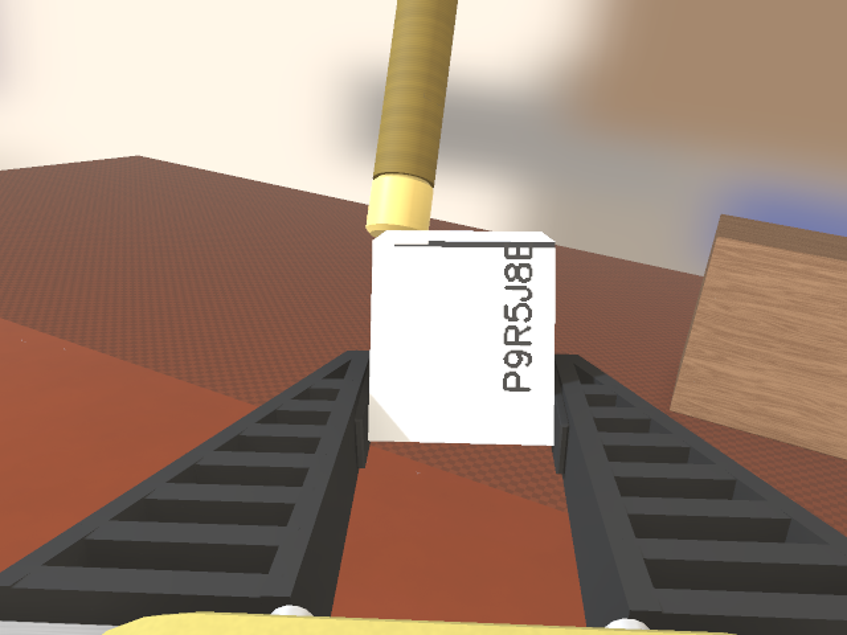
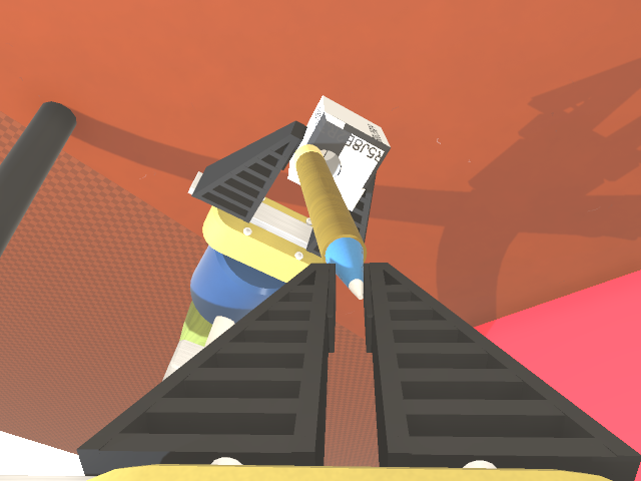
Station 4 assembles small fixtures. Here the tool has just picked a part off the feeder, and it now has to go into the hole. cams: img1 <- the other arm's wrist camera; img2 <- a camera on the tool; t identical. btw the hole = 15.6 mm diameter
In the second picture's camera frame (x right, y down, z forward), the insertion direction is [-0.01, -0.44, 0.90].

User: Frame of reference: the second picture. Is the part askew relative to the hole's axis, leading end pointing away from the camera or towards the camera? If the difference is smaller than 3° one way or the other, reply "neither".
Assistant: neither
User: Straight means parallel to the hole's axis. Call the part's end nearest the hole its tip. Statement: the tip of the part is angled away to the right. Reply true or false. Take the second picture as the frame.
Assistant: false
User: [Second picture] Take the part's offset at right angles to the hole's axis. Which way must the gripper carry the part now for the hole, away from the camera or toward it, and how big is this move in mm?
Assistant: Away from the camera, 4.4 mm.
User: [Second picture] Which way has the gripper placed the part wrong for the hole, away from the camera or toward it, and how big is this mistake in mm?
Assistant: Toward the camera, 4.4 mm.
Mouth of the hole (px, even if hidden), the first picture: [436, 240]
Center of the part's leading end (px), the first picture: [396, 236]
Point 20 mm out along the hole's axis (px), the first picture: [438, 145]
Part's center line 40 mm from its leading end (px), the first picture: [420, 55]
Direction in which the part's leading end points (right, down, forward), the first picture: [-0.13, 0.99, -0.11]
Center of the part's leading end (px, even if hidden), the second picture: [307, 158]
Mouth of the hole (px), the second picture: [324, 166]
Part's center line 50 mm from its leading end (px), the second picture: [323, 198]
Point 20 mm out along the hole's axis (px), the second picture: [324, 181]
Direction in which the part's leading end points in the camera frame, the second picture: [-0.13, -0.43, 0.89]
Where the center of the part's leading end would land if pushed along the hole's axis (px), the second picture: [307, 157]
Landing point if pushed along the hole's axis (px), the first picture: [396, 240]
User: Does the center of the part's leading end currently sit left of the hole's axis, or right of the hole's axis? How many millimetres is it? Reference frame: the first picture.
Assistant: Left, 8.3 mm
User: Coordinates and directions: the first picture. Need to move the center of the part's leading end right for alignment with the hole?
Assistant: Yes
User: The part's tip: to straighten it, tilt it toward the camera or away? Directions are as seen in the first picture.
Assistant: Away, by 2.9°.
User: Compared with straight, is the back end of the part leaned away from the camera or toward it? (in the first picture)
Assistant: Away from the camera
